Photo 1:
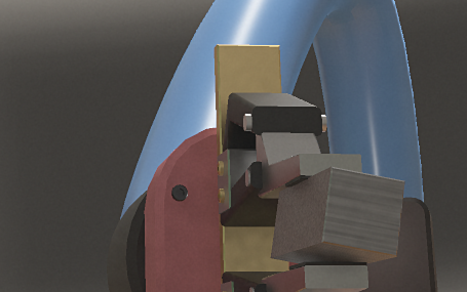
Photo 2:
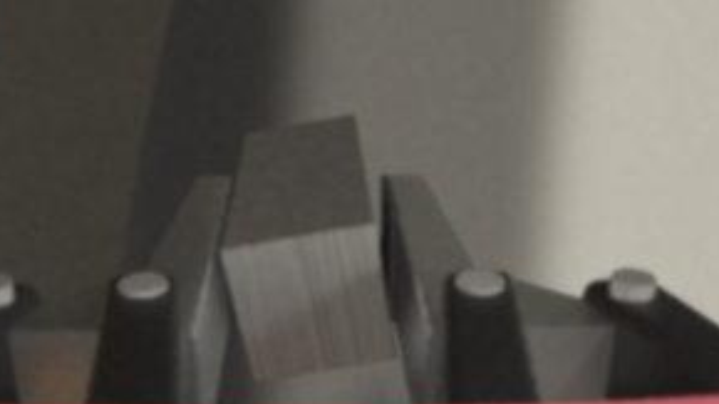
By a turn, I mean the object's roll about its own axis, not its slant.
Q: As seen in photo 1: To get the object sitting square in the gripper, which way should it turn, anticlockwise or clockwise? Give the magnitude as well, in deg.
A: 10.3° anticlockwise

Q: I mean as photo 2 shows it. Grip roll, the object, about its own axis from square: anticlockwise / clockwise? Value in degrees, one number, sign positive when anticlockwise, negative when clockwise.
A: 10.3

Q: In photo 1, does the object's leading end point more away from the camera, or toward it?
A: toward

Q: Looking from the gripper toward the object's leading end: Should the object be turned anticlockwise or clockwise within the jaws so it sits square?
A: clockwise

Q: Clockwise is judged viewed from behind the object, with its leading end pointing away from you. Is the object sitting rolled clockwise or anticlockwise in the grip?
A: anticlockwise
